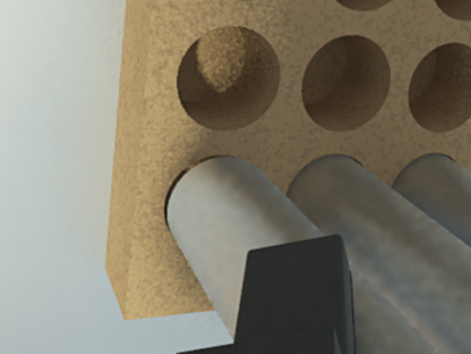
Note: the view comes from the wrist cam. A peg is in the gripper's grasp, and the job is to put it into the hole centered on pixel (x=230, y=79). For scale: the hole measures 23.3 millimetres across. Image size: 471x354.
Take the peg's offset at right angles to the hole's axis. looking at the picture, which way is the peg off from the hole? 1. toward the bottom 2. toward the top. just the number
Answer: 1
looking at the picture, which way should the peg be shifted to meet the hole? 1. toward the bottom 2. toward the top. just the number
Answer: 2
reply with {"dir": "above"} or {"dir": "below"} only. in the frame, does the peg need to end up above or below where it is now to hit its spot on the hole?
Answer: {"dir": "above"}
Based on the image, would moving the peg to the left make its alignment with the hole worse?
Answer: Yes
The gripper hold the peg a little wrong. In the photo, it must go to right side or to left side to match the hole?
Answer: Right side
